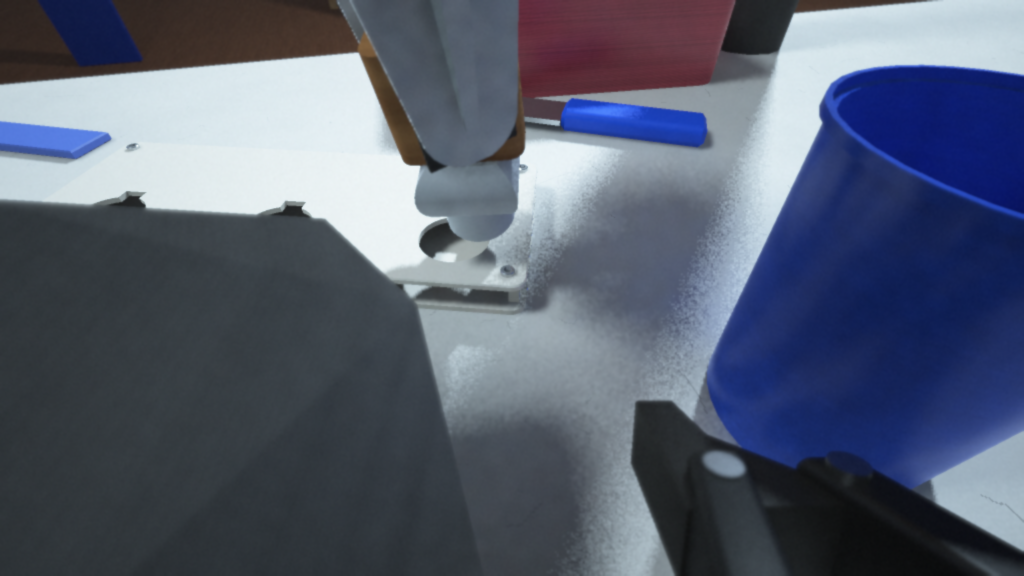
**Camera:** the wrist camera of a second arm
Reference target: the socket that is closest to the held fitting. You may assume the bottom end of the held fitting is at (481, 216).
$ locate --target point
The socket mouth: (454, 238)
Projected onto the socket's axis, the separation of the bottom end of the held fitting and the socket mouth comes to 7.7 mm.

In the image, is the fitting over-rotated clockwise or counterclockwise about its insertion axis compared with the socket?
counterclockwise
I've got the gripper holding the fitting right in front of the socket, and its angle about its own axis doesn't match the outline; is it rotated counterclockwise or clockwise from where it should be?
It's rotated 2° counterclockwise from where it should be.
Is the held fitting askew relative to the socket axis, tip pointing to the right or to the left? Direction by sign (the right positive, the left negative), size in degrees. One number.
+8
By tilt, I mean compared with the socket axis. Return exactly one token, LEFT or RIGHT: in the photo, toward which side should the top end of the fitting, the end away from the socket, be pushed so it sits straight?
RIGHT
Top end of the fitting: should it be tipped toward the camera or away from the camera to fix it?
away
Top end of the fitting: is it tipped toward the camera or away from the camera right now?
toward
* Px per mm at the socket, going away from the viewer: 2.1
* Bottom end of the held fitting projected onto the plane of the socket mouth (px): (482, 237)
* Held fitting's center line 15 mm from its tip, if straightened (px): (479, 170)
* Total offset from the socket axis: 9 mm
